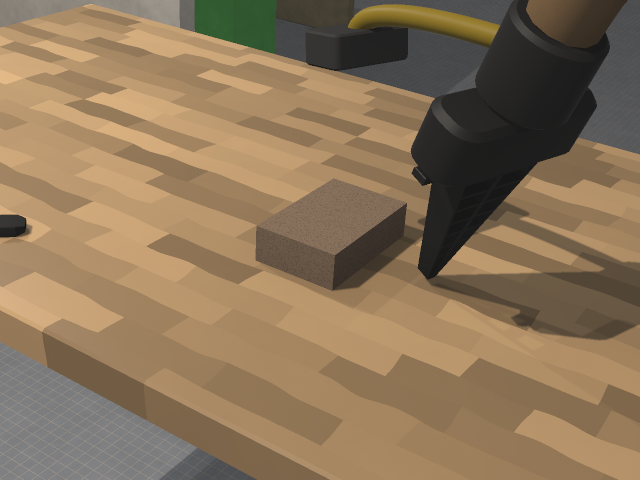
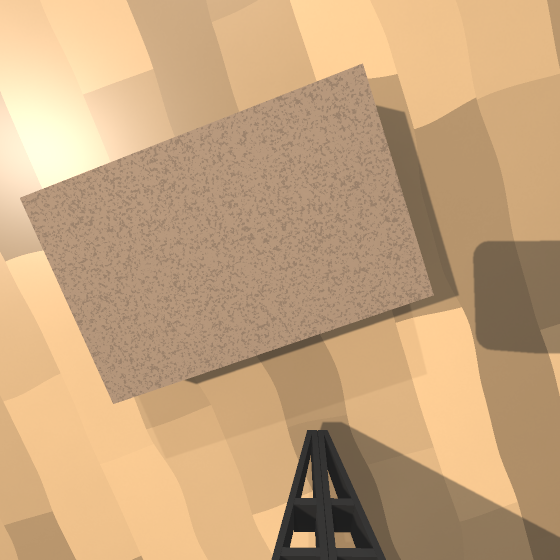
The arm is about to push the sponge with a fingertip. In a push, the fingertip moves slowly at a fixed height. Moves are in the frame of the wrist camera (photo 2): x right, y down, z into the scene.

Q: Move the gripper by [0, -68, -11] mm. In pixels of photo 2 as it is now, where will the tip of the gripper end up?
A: [319, 246]

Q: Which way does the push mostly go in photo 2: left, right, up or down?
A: up

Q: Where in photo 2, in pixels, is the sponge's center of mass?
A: [235, 243]

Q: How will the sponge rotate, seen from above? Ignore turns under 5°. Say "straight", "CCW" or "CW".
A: CCW

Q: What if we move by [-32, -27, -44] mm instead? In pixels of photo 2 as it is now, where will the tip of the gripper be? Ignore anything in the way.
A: [201, 407]

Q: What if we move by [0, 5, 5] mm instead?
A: [315, 447]

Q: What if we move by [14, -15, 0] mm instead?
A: [356, 399]
